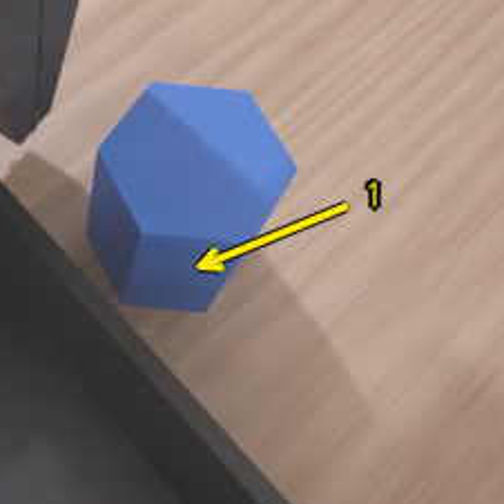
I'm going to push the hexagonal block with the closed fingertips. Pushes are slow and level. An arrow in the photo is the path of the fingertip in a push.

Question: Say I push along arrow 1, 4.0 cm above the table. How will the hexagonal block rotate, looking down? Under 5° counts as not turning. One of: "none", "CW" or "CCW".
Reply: CW
